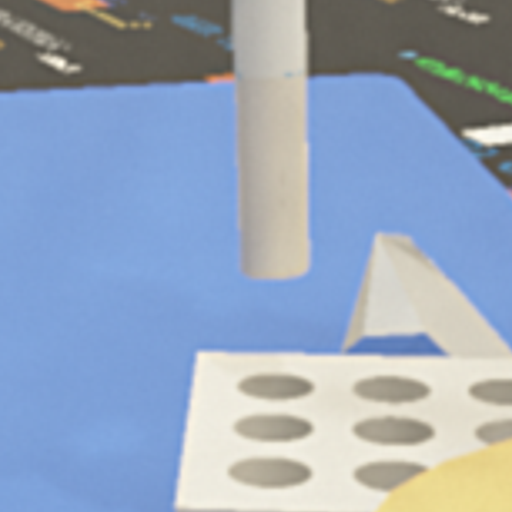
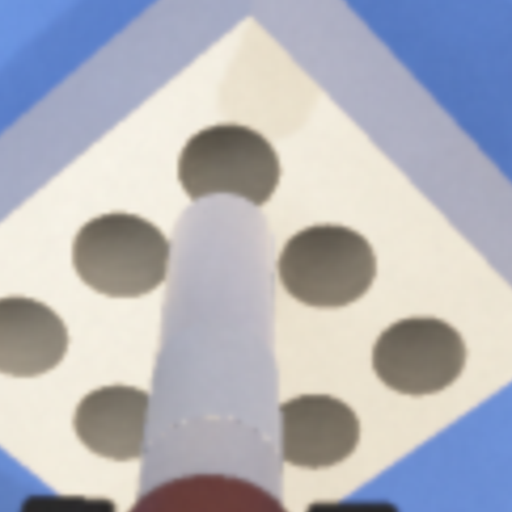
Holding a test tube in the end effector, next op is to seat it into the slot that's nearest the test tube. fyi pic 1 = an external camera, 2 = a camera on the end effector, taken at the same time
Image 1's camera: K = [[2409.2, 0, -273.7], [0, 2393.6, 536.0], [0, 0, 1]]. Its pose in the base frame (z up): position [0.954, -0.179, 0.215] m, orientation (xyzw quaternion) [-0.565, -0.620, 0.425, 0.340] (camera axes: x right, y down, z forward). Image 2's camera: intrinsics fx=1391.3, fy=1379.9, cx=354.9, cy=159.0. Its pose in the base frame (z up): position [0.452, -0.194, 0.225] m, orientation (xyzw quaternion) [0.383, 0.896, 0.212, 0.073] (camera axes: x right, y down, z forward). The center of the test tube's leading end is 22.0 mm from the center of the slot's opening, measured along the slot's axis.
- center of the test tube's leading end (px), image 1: [274, 273]
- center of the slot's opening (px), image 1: [275, 386]
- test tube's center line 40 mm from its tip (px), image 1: [269, 55]
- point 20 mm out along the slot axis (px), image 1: [279, 285]
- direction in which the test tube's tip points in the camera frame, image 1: [0.09, 0.95, 0.30]
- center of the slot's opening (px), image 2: [229, 170]
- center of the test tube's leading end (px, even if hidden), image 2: [222, 236]
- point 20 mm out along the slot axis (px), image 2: [221, 239]
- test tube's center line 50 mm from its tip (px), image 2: [212, 448]
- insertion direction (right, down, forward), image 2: [-0.03, -0.44, 0.90]
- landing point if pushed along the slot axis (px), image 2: [230, 160]
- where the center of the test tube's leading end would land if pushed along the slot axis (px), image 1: [270, 384]
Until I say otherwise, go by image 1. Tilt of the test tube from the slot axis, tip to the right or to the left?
right
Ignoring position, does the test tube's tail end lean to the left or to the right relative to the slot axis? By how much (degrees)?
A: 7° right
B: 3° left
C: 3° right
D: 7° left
B
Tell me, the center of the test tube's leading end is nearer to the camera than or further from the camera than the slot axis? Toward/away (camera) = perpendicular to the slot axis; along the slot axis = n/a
further
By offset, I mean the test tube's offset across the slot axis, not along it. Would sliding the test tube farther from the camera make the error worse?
Yes
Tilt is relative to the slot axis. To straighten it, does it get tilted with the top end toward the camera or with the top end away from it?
Top toward
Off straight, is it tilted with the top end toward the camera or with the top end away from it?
Top away
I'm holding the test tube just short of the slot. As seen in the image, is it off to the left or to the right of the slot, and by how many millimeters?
To the left, 0.9 mm
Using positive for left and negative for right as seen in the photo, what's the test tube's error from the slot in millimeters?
+0.9 mm
